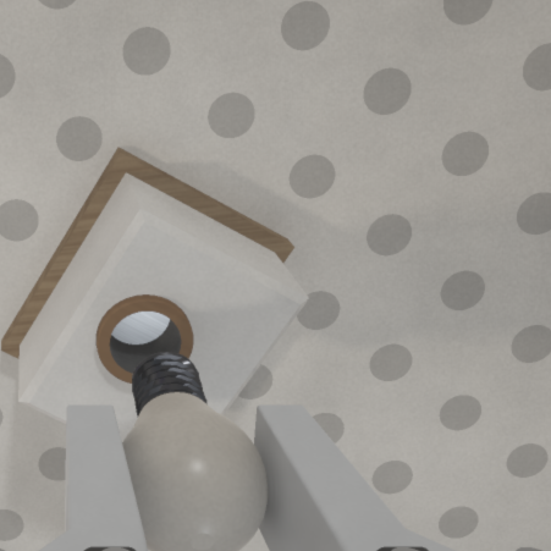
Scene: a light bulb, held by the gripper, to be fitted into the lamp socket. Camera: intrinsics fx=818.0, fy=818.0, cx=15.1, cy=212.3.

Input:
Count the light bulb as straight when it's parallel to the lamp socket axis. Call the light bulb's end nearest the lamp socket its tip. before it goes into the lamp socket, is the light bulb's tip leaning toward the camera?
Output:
yes

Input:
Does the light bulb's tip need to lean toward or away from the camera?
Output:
It needs to lean away from the camera.

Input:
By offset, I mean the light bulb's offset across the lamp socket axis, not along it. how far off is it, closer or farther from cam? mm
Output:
farther, 2.4 mm

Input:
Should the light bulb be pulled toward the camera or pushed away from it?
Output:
pulled

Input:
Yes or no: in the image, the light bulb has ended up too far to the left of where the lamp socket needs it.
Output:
No

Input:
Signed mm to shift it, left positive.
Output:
1.8 mm

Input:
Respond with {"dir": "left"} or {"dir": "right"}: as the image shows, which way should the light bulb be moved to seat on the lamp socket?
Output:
{"dir": "left"}

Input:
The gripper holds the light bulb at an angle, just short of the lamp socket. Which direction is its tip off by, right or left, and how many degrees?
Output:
Right, 2 degrees

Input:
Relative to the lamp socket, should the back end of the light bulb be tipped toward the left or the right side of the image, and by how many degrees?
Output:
Toward the right side, 2 degrees
